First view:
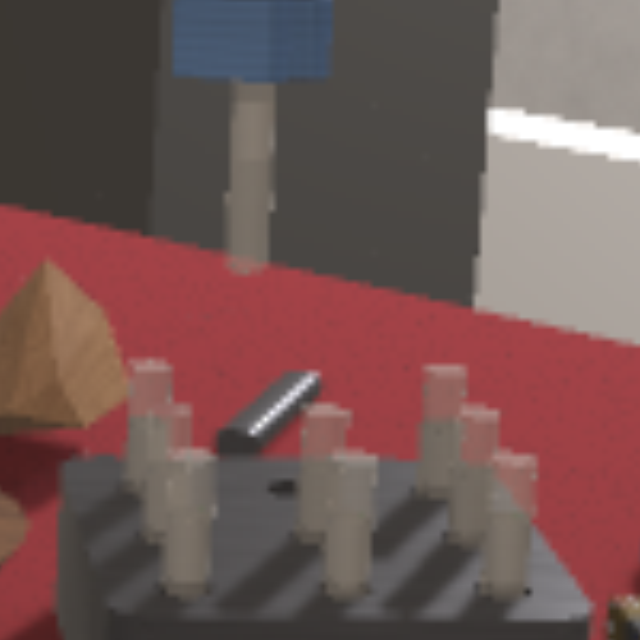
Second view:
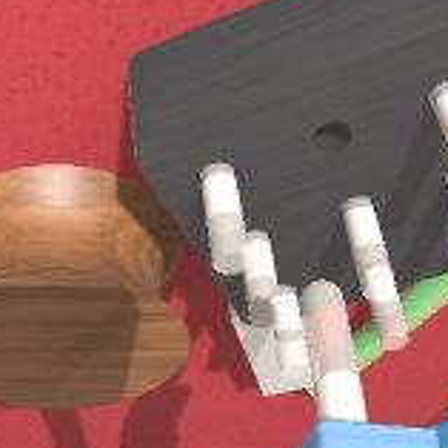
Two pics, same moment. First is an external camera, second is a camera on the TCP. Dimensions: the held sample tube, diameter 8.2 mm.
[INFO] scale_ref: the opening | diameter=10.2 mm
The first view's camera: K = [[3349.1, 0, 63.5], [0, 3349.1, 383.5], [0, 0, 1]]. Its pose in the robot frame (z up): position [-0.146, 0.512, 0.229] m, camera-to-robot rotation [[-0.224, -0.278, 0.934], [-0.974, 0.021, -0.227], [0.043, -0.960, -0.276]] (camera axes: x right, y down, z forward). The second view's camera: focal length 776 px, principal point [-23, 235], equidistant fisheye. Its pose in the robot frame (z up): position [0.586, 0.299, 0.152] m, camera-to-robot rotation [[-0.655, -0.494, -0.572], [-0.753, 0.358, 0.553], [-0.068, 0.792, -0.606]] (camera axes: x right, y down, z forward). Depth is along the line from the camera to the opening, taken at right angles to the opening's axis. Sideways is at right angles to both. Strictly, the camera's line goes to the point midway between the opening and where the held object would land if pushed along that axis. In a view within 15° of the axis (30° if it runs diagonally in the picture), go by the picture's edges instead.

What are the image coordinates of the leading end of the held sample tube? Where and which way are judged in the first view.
[246, 274]

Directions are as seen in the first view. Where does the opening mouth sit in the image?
[291, 489]

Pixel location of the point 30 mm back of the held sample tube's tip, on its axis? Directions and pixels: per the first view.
[253, 119]

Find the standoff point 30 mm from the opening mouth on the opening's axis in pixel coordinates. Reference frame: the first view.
[301, 341]

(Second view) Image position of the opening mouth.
[332, 137]

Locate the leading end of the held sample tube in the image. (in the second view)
[318, 286]

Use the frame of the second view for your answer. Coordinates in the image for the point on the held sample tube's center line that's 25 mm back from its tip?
[338, 397]

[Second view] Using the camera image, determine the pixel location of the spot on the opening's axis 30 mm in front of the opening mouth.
[363, 244]

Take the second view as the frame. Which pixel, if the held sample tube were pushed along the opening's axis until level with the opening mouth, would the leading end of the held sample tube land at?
[281, 131]

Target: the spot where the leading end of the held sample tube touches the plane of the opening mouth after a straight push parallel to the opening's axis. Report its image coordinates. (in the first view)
[234, 476]

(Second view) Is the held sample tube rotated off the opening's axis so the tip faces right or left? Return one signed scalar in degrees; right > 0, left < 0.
0

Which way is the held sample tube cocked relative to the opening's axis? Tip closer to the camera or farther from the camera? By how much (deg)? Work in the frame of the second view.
farther, 7°

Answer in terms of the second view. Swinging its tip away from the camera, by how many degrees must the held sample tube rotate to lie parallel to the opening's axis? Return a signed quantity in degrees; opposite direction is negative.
-7

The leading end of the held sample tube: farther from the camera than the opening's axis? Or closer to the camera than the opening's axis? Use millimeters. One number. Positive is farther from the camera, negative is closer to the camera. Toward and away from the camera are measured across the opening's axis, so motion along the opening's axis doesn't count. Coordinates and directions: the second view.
-7

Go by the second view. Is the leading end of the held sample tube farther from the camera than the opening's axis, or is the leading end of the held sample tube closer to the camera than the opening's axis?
closer

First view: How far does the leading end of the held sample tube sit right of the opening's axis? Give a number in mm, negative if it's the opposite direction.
-12

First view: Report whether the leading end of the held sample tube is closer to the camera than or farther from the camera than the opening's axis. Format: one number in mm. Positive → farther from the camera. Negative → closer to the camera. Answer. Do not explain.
6
